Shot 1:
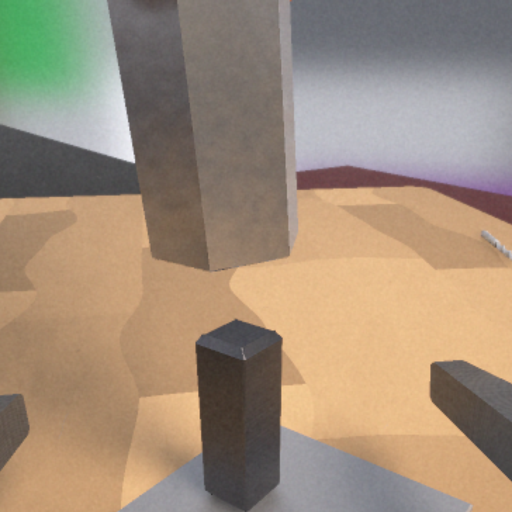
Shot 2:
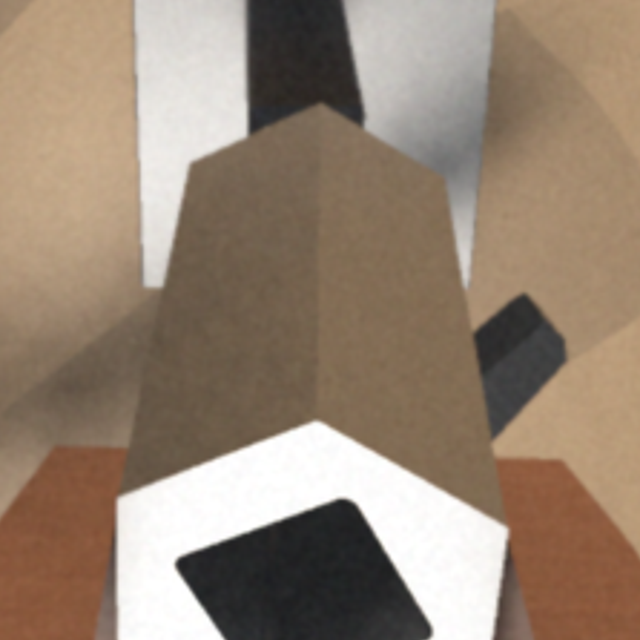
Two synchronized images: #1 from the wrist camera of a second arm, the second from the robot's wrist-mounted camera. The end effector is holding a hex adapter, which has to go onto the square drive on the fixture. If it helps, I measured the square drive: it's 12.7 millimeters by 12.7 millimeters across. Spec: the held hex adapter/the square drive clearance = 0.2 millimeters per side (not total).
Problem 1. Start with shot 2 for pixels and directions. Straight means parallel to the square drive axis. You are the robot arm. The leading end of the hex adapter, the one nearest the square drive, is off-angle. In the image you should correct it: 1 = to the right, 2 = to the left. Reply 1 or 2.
2
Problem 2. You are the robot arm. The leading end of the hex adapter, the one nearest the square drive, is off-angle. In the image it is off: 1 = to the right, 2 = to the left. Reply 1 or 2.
1
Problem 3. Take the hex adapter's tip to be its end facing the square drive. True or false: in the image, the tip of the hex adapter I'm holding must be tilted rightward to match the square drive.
False
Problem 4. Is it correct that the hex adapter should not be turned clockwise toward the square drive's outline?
No
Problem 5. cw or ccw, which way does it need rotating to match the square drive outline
cw
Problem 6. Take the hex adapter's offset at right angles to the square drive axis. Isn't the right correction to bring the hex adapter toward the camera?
No
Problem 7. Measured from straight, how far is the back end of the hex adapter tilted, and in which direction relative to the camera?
3°, toward the camera
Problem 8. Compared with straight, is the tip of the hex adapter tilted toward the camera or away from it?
The tip is tilted 3° away from the camera.
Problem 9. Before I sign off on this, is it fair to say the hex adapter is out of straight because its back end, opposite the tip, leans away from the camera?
No
